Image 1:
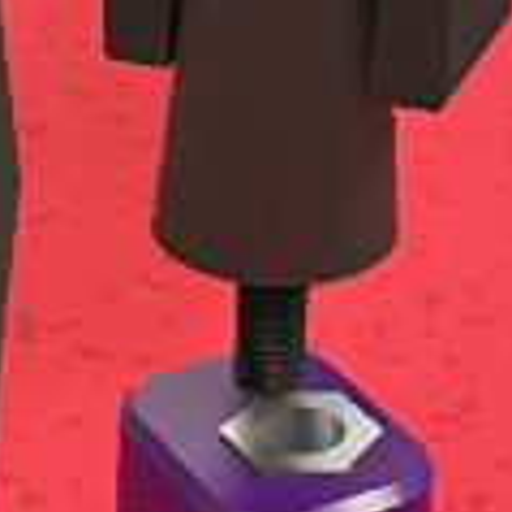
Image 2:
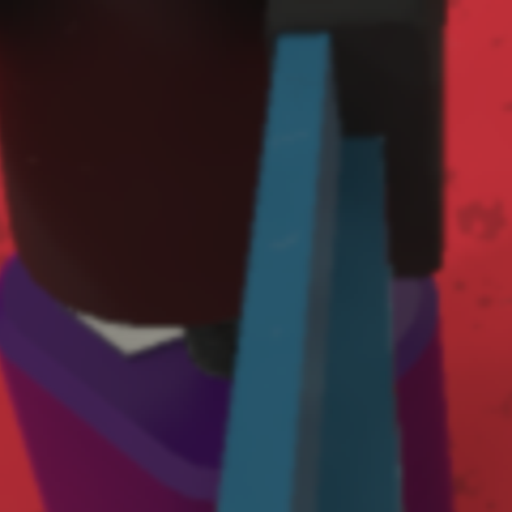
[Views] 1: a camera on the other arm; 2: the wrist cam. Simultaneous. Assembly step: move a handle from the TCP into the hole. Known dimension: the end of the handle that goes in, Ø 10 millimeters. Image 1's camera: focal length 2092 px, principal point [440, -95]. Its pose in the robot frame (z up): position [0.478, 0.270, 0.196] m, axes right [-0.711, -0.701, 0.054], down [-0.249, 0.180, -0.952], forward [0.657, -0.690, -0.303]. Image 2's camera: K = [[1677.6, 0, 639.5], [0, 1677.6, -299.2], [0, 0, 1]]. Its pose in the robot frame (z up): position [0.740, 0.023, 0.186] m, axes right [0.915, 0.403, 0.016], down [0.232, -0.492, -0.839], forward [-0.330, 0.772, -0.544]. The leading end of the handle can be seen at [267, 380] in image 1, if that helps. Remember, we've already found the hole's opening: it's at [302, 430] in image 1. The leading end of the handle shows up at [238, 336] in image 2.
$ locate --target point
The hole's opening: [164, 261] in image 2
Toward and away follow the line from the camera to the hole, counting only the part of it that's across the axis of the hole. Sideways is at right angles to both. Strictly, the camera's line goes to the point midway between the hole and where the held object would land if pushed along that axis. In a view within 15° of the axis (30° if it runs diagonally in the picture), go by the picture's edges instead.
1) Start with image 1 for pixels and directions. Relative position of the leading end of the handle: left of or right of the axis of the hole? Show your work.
Bottom at [267, 380], hole at [302, 430]
Gap along the axis ≈ 0.2 mm
Pushed straight in, it lands at [267, 382]
Its miss has a component of 36.6 px left
Scale that way ≈ 7.5 px/mm
Offset = 36.6 / 7.5 = 4.9 mm
So: left
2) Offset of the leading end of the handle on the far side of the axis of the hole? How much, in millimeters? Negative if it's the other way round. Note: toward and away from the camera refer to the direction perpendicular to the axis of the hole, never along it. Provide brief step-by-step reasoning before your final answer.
Image 1: bottom at [267, 380], hole at [302, 430]
Image 2: bottom at [238, 336], hole at [164, 261]
Let g be the gap along the axis, d the offset away from image 1's camera, and s the offset to the right in image 1
s ≈ -4.9 mm
In image 1 it looks 6.3 mm out along the axis: 0.85 g + 0.53 d + 0.01 s = 6.3
In image 2 it looks -8.7 mm out along the axis: 0.65 g - 0.76 d - 0.02 s = -8.7
Solving: g = 0.2 mm, d = 11.7 mm
So: 11.7
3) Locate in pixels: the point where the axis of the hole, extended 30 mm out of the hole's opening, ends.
[310, 220]
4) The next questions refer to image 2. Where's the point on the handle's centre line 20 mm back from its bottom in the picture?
[208, 194]
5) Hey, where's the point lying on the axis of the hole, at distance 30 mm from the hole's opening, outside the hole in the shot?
[118, 42]
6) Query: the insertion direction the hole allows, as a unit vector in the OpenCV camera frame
[-0.02, 0.84, 0.54]
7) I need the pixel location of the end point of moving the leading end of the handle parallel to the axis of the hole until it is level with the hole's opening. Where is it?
[239, 337]
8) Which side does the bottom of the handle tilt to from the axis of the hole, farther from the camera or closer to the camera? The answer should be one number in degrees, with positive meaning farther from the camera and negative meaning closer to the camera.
0
